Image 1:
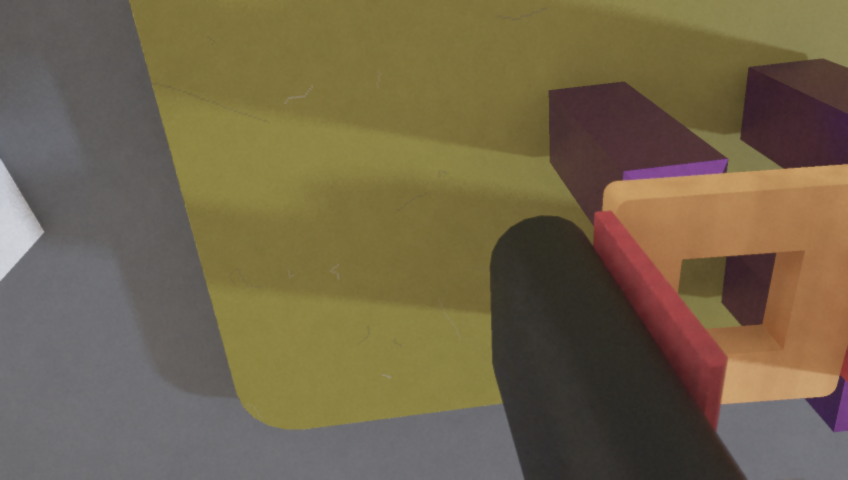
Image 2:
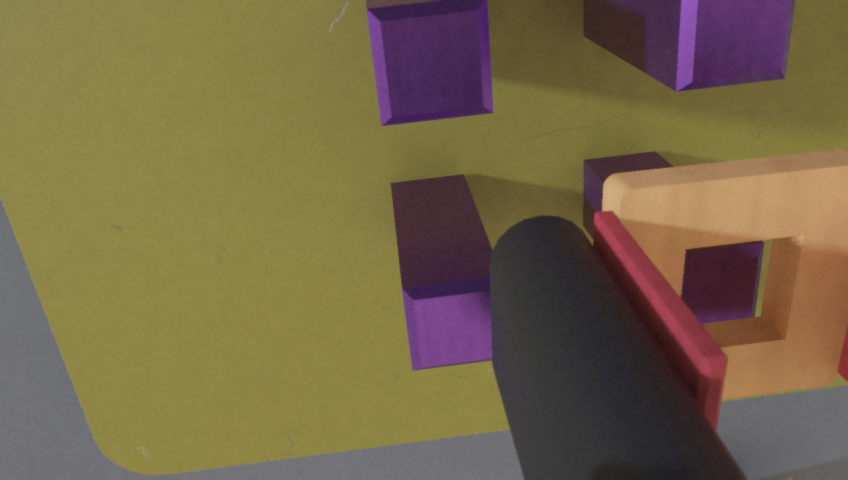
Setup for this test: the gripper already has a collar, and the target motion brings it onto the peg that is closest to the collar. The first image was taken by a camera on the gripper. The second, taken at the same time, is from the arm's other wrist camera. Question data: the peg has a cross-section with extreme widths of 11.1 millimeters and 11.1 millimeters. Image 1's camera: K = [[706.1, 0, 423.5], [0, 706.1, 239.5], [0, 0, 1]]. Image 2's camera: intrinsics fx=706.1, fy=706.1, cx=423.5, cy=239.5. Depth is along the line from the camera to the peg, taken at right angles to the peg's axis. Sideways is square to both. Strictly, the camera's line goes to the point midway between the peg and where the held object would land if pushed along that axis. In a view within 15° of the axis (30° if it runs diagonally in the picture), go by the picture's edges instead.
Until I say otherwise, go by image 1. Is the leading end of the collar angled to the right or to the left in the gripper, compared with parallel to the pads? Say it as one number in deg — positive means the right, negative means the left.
3

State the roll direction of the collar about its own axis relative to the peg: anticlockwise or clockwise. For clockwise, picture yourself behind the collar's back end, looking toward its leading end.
clockwise

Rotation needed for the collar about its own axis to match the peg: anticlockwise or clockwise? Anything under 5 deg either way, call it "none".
none

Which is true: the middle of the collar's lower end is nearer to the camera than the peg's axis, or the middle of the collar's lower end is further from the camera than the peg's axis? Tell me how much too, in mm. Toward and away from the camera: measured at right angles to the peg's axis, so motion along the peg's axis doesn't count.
further, 6.1 mm

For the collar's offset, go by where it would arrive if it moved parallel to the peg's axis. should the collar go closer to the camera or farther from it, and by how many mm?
closer to the camera, 6.1 mm
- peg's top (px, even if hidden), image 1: (676, 217)
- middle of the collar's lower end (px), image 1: (715, 282)
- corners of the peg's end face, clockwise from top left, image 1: (637, 184), (722, 173), (713, 249), (633, 259)
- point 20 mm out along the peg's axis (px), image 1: (776, 323)
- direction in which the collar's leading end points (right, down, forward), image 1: [-0.04, -0.47, 0.88]
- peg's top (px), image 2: (715, 297)
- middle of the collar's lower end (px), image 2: (714, 274)
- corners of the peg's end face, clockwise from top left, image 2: (679, 267), (758, 257), (750, 325), (674, 335)
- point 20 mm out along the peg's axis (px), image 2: (819, 412)
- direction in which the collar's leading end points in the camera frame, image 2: [-0.12, -0.41, 0.90]
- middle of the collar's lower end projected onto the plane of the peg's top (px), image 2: (695, 255)
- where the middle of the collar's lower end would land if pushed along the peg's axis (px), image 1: (697, 261)
